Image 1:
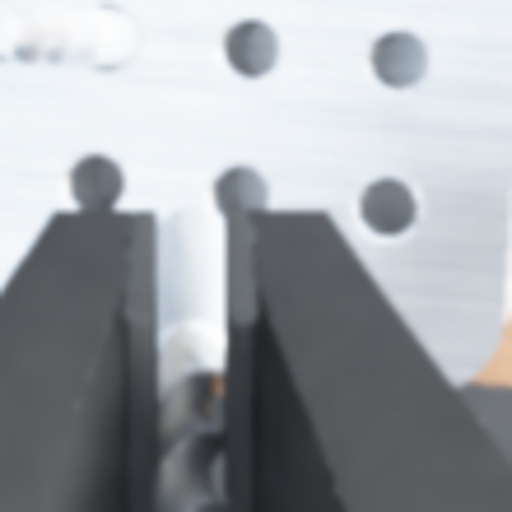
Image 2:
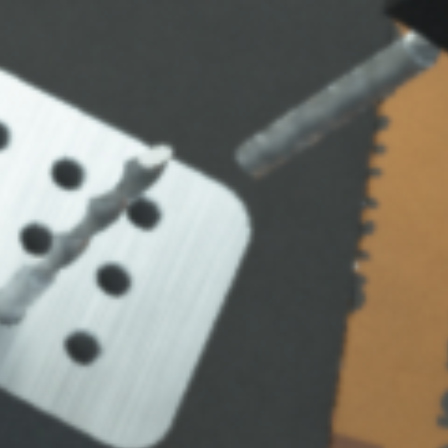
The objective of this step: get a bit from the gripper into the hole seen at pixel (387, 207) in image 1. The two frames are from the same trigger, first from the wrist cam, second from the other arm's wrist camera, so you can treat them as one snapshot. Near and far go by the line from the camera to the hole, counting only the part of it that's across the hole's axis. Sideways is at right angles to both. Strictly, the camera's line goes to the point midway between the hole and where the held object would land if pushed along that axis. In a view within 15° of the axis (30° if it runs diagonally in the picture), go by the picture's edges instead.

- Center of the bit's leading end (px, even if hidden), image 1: (190, 235)
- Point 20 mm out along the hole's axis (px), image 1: (368, 219)
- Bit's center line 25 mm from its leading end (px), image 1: (191, 338)
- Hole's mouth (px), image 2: (144, 213)
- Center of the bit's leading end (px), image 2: (249, 161)
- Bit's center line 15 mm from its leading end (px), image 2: (334, 106)
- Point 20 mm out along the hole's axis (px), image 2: (206, 152)
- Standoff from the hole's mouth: 38.0 mm
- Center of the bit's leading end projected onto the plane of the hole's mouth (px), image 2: (124, 277)
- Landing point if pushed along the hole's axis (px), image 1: (252, 210)

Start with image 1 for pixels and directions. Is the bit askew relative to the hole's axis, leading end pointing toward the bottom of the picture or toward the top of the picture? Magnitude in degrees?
11° up

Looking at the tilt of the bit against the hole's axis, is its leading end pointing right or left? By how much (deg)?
7° left

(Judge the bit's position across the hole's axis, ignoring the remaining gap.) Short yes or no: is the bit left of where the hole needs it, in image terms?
Yes

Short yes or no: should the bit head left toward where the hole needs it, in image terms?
No

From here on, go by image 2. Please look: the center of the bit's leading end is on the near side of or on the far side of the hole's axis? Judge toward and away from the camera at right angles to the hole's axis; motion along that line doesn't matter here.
Near side

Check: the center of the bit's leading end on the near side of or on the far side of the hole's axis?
Near side

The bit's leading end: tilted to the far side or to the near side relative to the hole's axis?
Near side

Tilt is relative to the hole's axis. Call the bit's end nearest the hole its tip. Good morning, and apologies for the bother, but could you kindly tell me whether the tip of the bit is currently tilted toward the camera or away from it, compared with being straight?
Toward
